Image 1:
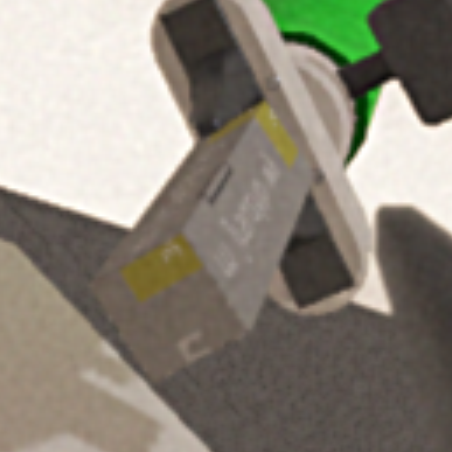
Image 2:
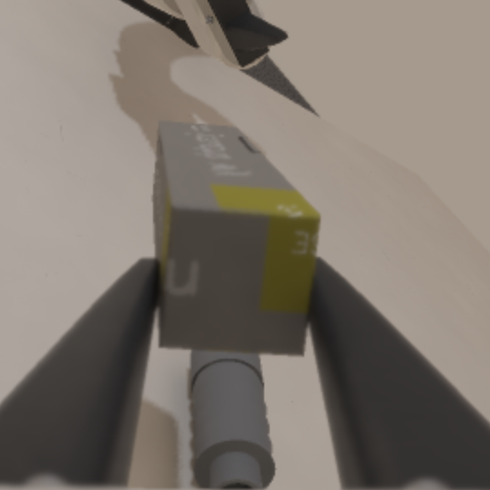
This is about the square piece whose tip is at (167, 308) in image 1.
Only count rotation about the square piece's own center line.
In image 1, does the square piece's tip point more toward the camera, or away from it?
toward
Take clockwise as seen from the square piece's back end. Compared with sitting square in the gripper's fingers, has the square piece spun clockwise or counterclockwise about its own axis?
clockwise
